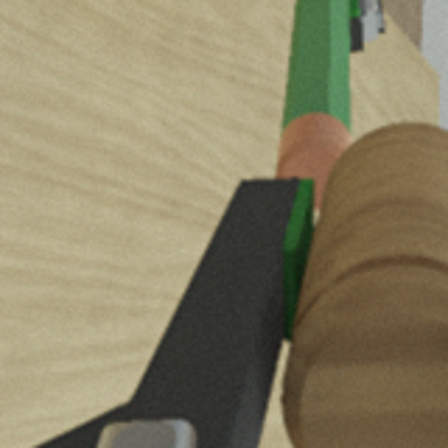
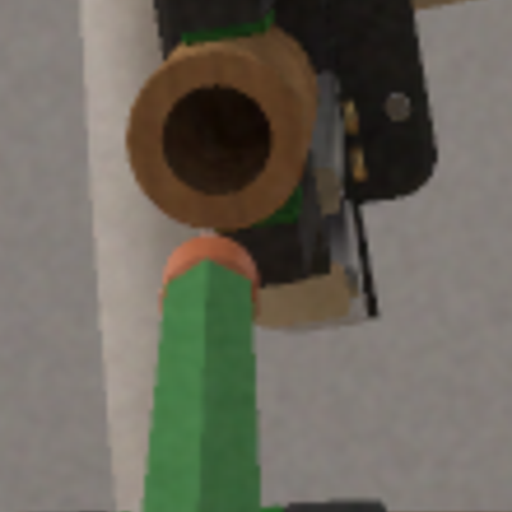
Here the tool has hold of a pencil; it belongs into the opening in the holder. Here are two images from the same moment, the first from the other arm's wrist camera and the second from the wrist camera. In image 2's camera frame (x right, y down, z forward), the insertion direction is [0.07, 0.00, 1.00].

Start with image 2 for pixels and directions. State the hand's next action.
Tilt the pencil's back end 4.3° left and 3.9° up in the image, pivoting on its leading end. Shift the pencil 13 mm up in the image. Then slide it straight in.
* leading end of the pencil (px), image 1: (314, 178)
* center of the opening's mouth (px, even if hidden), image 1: (409, 206)
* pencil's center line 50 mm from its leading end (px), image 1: (319, 43)
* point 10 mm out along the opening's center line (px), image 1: (411, 172)
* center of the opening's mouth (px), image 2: (216, 140)
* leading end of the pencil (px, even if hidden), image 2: (210, 279)
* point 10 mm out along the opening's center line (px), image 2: (209, 154)
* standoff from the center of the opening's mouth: 13 mm
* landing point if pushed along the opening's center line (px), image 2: (220, 253)
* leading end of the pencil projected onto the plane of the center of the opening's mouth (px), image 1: (302, 224)
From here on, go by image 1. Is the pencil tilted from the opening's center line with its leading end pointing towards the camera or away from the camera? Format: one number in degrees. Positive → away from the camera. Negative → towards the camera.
+2.8
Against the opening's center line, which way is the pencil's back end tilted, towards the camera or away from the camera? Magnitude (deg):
towards, 2.8°
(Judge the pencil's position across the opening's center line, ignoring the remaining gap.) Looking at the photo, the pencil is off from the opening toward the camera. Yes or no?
No
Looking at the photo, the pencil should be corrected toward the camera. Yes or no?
Yes
